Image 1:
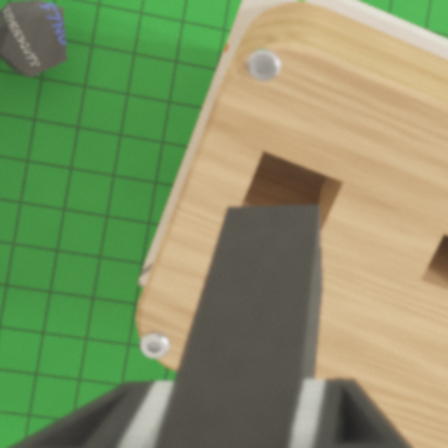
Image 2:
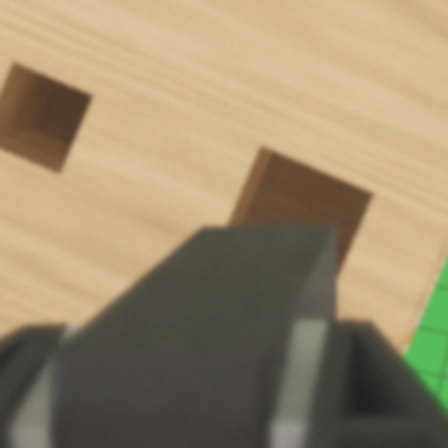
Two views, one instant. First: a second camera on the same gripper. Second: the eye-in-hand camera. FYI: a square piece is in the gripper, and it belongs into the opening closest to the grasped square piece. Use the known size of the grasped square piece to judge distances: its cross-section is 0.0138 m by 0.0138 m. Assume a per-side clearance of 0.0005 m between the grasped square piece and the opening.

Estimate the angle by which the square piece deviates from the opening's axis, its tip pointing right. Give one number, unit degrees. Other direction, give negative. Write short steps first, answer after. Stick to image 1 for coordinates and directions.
Tip at (276, 244)
30 mm back along its center line: (257, 349)
If it were straight, that would be at (254, 350)
The difference has a component of 2.2 px right
At about 7.95 px/mm, that's 2.2 / 7.95 = 0.3 mm
Its tail end leans asin(0.3 / 30) = 1° that way, so its tip points left
=> -1
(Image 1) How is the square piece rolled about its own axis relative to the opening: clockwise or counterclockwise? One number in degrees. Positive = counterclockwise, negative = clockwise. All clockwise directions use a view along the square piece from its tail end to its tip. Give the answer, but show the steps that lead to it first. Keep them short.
Across its tip, its midline runs from (236, 245) to (316, 243)
Matched to the opening, that would run from (239, 230) to (313, 258)
So it's rolled about 24° counterclockwise
=> 24
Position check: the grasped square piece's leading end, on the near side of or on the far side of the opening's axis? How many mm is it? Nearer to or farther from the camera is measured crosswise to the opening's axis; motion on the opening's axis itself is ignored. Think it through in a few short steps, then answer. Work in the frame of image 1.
Tip at (276, 244), opening at (288, 202)
Gap along the axis ≈ 24.0 mm
Pushed straight in, it lands at (289, 182)
Its miss has a component of 19.6 px to the near side
Scale that way ≈ 5.21 px/mm
Offset = 19.6 / 5.21 = 3.8 mm
=> Near side, 3.8 mm
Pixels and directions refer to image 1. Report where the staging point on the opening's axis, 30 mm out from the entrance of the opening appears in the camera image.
(271, 285)
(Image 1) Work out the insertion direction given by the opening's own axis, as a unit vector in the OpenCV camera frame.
[-0.03, -0.44, 0.90]
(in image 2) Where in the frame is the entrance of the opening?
(293, 225)
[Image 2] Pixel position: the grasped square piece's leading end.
(271, 289)
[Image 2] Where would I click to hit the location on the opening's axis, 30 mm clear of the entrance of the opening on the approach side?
(269, 261)
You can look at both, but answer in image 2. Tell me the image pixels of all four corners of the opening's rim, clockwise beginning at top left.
(260, 144), (375, 193), (326, 306), (211, 258)
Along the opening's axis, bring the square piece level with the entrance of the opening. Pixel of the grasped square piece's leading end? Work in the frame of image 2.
(290, 257)
